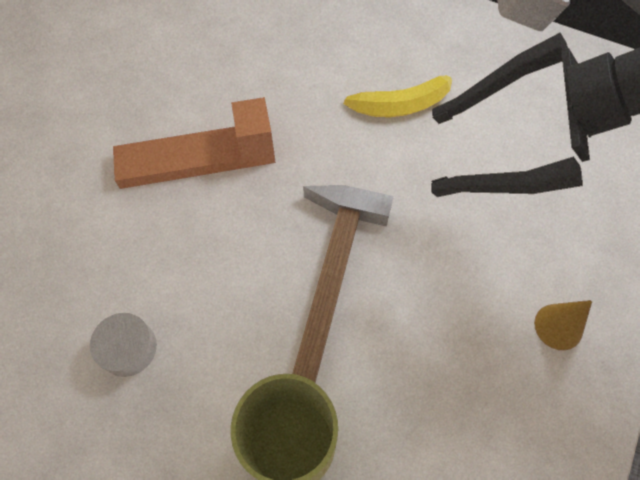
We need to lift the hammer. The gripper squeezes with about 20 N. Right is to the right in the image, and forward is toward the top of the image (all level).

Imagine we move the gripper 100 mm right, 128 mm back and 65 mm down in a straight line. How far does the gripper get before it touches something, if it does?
All the way
